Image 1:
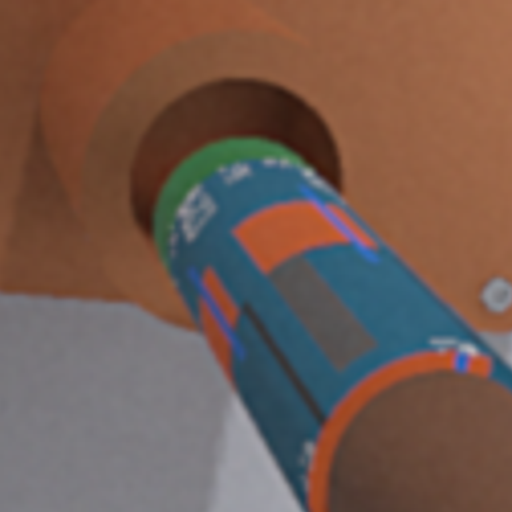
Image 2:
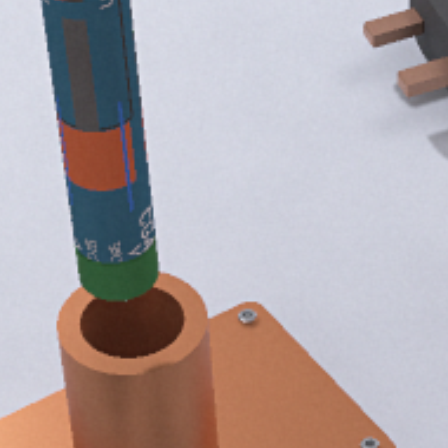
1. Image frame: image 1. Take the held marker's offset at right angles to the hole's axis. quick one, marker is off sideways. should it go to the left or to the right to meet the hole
to the right

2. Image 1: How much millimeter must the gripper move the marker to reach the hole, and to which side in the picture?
2.4 mm to the right
